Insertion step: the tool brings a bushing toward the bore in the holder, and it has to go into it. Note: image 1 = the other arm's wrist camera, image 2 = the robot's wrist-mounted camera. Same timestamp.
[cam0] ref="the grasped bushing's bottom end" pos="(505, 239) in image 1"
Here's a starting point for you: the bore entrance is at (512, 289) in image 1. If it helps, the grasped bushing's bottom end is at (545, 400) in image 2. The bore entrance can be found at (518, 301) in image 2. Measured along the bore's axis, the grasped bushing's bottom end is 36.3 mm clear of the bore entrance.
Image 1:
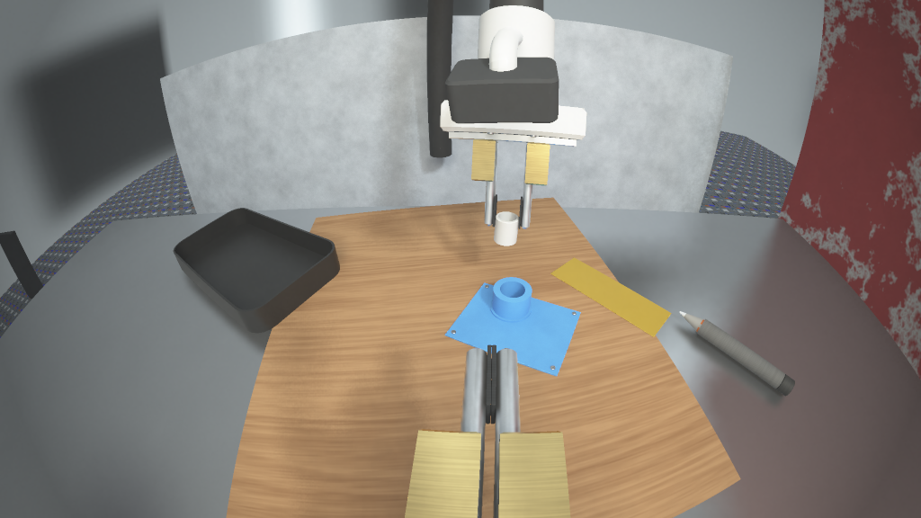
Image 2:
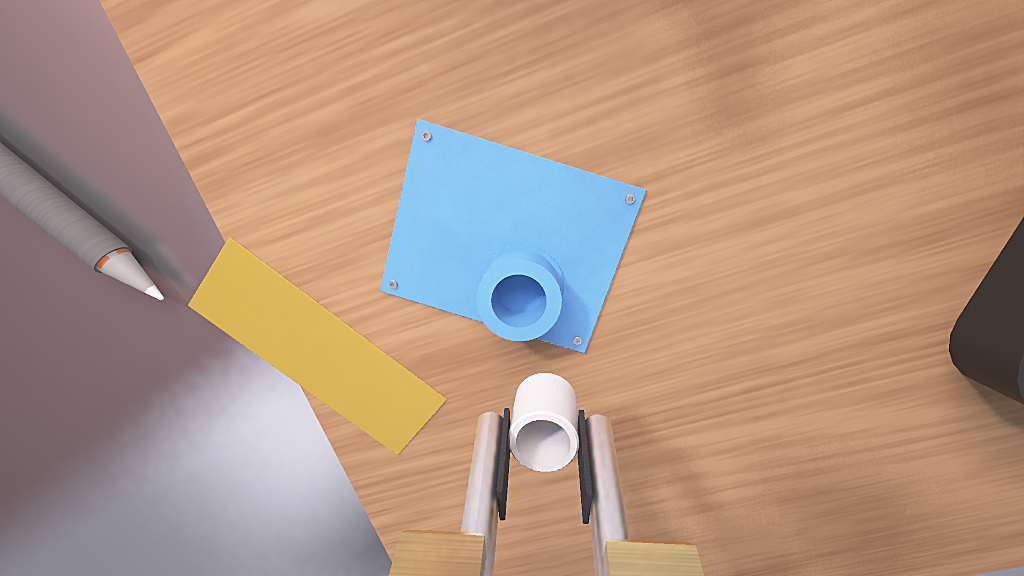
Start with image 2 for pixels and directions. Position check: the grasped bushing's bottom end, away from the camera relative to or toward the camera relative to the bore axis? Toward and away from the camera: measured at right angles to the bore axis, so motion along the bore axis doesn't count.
away
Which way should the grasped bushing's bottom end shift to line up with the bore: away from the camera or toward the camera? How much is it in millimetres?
toward, 22.1 mm
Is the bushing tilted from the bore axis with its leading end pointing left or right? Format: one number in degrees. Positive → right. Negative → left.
2.3
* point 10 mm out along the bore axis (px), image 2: (517, 309)
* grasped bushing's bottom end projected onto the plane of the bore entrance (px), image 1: (503, 272)
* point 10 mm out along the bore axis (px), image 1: (513, 280)
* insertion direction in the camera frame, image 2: [0.07, -0.27, 0.96]
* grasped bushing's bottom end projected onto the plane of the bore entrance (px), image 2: (545, 354)
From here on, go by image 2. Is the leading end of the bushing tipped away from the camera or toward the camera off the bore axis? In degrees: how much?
toward, 1.0°
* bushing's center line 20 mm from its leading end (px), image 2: (543, 437)
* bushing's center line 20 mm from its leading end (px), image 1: (507, 219)
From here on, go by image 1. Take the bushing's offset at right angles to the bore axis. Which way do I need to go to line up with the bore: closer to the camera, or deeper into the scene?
Closer to the camera.
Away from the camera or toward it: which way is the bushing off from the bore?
away
